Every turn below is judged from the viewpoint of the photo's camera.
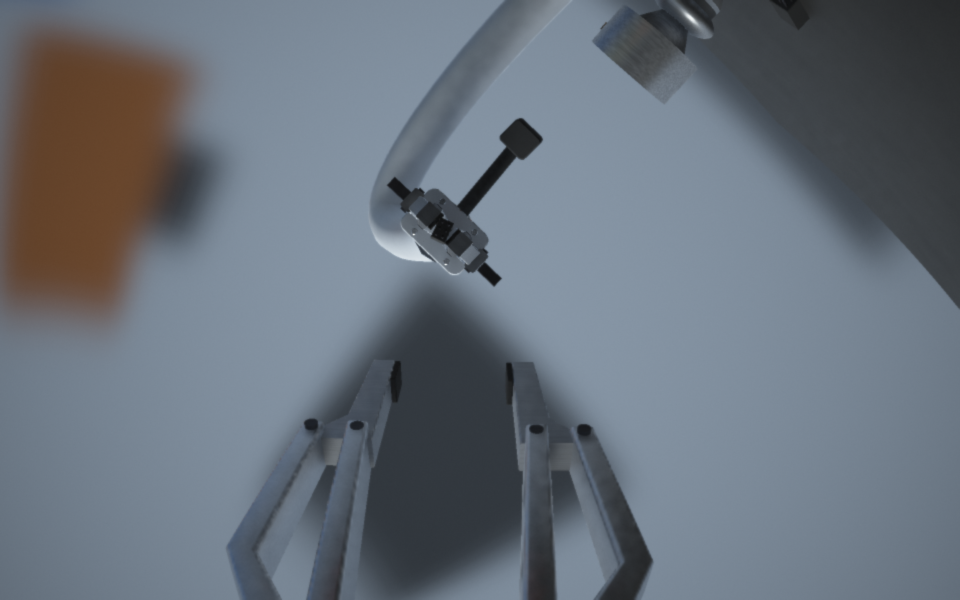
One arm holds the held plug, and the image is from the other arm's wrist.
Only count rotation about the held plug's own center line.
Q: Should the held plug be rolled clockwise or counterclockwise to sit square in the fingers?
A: Clockwise
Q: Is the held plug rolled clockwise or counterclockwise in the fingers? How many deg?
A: 17 deg counterclockwise
